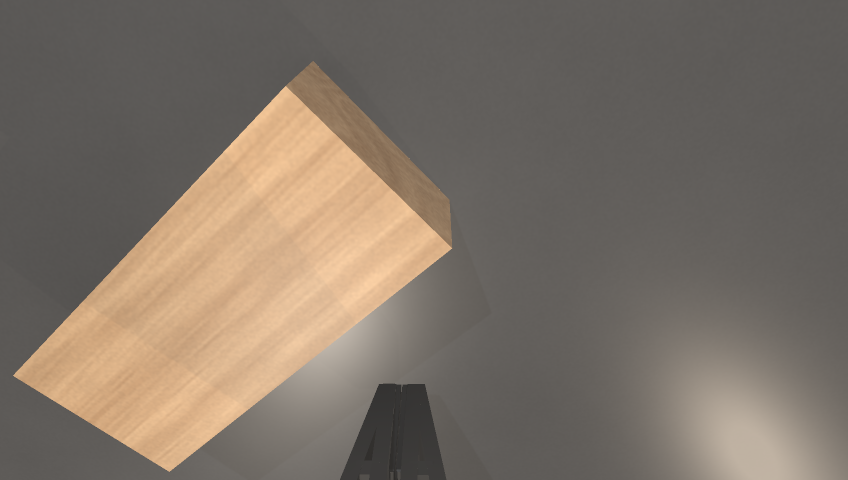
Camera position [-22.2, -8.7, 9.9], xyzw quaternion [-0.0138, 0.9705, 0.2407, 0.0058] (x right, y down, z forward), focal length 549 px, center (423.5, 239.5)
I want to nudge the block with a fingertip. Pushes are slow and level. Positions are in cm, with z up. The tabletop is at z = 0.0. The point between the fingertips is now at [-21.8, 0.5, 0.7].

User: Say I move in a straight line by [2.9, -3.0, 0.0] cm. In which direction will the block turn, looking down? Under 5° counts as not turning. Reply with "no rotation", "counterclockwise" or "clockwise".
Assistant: no rotation

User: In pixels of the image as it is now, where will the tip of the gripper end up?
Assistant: [260, 297]

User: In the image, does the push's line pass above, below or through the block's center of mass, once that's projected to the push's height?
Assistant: Through it

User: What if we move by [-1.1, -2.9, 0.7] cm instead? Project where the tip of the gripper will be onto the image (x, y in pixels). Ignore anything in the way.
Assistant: [460, 328]
